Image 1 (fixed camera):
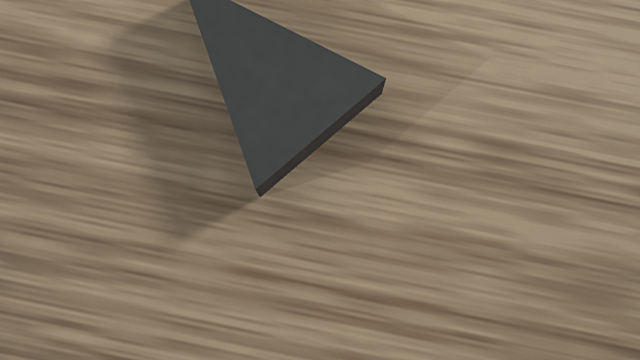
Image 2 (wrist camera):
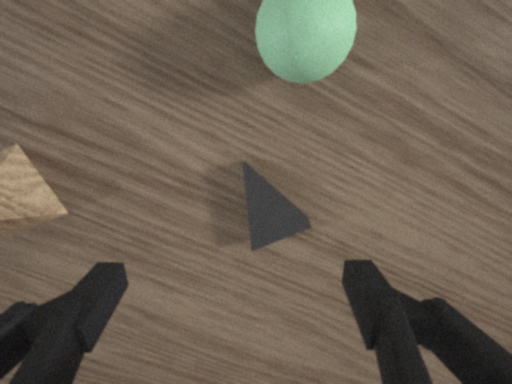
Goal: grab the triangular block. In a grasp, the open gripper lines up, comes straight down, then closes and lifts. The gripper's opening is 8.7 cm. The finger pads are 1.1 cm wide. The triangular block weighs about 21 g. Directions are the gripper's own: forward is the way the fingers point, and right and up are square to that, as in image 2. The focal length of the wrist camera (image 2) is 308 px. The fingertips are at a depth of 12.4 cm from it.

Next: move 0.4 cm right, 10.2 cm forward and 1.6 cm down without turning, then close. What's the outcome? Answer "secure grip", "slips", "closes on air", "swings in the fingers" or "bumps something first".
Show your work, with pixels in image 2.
Open fingertips: (189, 200) and (309, 198)
Their height above the table: 0.4 cm
Way in: clear.
The fingers overlap it by 1.2 cm from their tips.
Width at the pads: 2.5 cm
Once gripped, the pads press on it about 20° from head-on.
Weight: about 21 g
Center of mass: (268, 212), 0.8 cm horizontally from the middle of where it's gripped
The pads can hold that.
Answer: secure grip

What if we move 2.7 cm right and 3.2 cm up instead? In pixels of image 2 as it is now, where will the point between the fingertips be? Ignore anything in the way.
(305, 199)

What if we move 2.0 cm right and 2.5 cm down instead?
(282, 318)

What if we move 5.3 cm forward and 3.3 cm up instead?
(238, 155)
